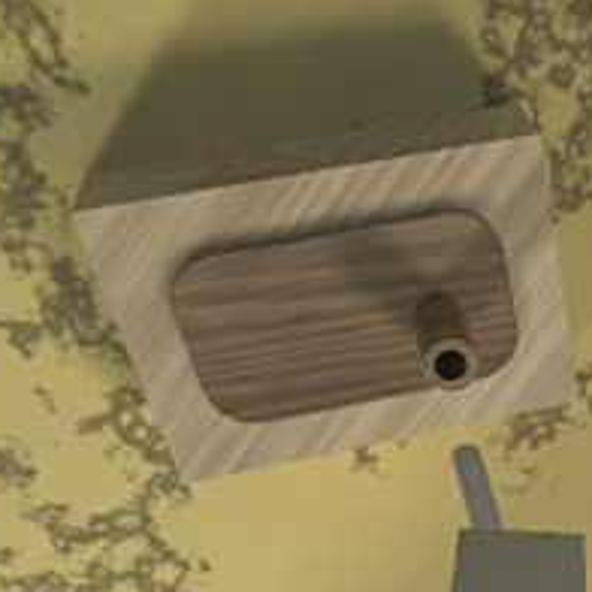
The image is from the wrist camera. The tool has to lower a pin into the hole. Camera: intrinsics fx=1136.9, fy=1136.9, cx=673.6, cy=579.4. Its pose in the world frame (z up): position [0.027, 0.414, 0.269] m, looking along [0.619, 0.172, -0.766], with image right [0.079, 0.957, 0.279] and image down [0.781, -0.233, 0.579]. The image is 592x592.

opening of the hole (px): (450, 365)
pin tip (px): (466, 456)
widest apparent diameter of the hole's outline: 34 px
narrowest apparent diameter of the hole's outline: 30 px
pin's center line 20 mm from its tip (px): (484, 519)
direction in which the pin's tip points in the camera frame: [-0.29, -0.63, 0.72]
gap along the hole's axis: 33.3 mm
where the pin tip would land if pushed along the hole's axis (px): (444, 377)

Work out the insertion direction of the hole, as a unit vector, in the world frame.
[0.00, 0.00, -1.00]

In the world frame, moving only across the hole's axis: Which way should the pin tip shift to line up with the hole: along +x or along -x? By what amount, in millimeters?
-x, 2.4 mm

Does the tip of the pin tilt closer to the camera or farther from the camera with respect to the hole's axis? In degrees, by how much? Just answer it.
closer, 3.9°

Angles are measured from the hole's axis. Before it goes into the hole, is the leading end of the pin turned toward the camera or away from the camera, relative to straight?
toward

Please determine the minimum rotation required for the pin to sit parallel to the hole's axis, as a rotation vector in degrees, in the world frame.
[1, -4, 0]

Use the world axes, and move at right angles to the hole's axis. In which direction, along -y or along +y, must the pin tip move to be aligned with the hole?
+y

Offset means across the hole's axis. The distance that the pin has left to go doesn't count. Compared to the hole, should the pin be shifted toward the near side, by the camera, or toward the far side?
Toward the near side, 2.3 mm.
